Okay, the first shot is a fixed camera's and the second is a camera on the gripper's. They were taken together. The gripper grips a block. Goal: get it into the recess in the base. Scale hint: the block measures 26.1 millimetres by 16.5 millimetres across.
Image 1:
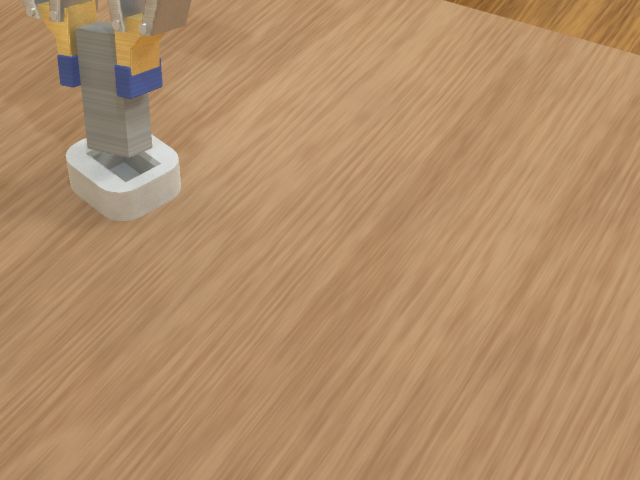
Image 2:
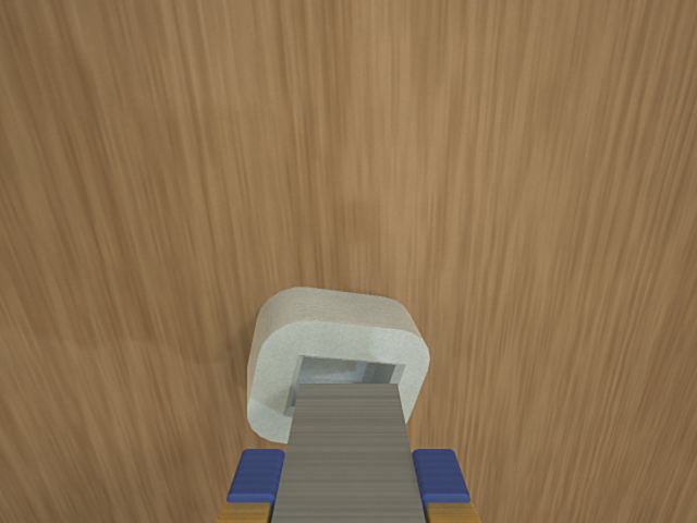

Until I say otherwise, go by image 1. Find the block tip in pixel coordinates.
(120, 148)
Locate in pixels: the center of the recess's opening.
(123, 158)
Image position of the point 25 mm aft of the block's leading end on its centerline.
(115, 97)
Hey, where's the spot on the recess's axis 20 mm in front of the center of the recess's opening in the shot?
(118, 124)
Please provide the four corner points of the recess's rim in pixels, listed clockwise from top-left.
(91, 153), (121, 138), (155, 163), (125, 179)
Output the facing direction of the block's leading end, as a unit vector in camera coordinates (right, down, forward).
[0.02, 0.91, 0.41]
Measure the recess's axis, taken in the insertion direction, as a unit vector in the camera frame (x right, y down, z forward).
[-0.01, 0.75, 0.66]
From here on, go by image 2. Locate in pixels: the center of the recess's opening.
(344, 390)
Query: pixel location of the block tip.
(348, 410)
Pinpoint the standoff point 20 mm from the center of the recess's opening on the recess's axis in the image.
(358, 445)
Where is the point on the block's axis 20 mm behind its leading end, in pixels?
(348, 455)
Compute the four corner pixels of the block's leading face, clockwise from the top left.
(301, 384), (395, 384), (394, 435), (302, 435)
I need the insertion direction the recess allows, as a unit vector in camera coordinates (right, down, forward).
[-0.18, -0.45, 0.87]
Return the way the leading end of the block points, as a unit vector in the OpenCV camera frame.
[0.00, -0.23, 0.97]
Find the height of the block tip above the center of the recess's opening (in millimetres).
6.6 mm
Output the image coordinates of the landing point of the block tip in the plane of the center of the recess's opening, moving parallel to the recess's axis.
(344, 393)
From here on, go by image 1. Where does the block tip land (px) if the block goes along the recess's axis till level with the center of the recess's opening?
(121, 159)
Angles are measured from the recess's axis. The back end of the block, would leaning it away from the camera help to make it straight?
No
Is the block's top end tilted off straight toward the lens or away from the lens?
Away from the lens, 17 degrees.
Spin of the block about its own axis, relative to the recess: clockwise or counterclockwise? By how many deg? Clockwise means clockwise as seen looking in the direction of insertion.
Counterclockwise, 13°
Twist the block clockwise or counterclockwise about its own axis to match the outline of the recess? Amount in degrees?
Clockwise, 13°
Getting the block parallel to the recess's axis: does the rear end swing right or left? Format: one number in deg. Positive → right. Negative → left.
-2
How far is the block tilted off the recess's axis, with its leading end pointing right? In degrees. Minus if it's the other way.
-2
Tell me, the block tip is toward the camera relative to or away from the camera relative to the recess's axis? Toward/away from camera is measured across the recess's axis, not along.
Toward
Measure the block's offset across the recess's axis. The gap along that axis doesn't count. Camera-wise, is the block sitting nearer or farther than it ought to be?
nearer
